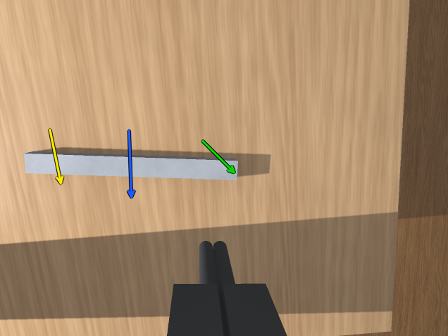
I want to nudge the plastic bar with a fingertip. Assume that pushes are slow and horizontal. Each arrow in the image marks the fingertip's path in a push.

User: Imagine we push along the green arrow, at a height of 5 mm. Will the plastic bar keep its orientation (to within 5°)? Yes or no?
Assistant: No
